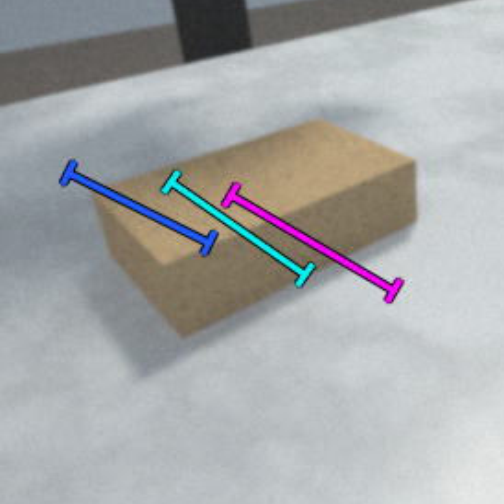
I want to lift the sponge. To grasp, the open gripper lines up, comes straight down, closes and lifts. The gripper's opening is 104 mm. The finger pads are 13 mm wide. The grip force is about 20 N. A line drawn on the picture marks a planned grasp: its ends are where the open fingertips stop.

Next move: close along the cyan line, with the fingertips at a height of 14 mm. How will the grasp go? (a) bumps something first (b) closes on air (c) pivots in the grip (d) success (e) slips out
d
